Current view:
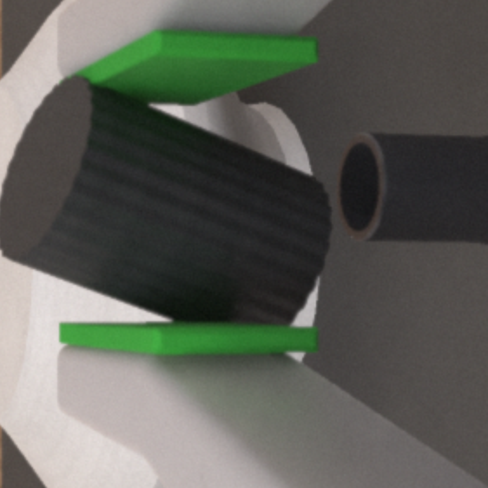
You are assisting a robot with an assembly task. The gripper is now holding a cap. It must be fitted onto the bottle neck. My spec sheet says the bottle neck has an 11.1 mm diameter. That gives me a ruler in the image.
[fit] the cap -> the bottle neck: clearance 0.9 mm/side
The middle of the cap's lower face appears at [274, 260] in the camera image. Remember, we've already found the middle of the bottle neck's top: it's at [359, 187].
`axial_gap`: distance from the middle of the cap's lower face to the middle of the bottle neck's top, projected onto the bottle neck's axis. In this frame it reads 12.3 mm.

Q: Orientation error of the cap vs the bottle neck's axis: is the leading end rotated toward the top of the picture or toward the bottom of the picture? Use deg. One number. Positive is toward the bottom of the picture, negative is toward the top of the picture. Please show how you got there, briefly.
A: Leading end at [274, 260]
20 mm back along its center line: [93, 187]
If it were straight, that would be at [71, 259]
The difference has a component of 71.9 px toward the top of the picture
At about 11.03 px/mm, that's 71.9 / 11.03 = 6.5 mm
Its tail end leans asin(6.5 / 20) = 19° that way, so its leading end points toward the bottom of the picture
So: +19

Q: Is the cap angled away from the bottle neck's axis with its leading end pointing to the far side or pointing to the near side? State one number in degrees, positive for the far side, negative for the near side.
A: +8

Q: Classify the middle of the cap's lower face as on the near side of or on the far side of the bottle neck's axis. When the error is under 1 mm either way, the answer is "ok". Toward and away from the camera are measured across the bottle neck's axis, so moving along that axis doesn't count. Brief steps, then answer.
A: Leading end at [274, 260], bottle neck at [359, 187]
Gap along the axis ≈ 12.3 mm
Pushed straight on, it lands at [392, 261]
Its miss has a component of 35.4 px to the near side
Scale that way ≈ 4.62 px/mm
Offset = 35.4 / 4.62 = 7.7 mm
So: Near side

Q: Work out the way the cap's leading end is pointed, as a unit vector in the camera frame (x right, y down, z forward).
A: [0.87, 0.32, 0.38]

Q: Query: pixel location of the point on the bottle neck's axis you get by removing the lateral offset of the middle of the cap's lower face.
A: [245, 184]

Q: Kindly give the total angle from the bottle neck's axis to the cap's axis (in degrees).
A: 20

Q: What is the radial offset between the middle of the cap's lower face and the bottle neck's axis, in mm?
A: 10.6
